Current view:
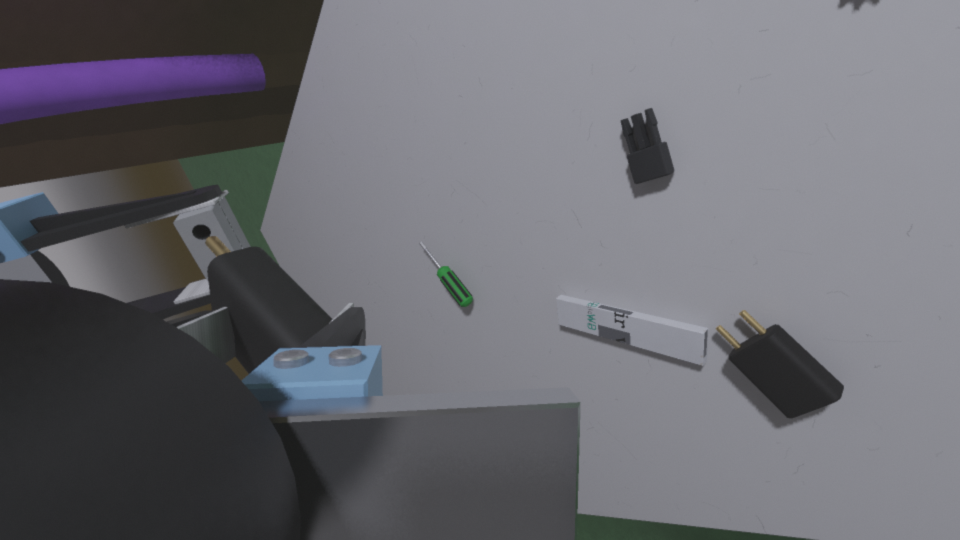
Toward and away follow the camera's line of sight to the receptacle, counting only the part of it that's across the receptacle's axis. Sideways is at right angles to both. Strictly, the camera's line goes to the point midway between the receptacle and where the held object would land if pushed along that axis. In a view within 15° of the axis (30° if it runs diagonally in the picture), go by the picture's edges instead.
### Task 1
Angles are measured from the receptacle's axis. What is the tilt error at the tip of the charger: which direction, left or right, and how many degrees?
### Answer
Left, 31°
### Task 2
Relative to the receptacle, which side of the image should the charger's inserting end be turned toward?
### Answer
Right
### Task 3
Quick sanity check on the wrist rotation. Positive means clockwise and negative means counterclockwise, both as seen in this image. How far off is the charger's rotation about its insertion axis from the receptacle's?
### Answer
18°
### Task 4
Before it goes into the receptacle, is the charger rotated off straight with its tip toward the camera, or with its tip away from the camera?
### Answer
It's rotated with its tip toward the camera.
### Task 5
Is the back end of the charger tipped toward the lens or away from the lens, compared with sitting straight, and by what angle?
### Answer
Away from the lens, 9°
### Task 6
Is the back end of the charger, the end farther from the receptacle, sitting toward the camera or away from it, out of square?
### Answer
Away from it
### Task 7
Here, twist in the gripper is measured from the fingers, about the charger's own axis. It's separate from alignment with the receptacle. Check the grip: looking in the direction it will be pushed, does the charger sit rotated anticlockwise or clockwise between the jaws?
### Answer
It sits rotated clockwise between the jaws.
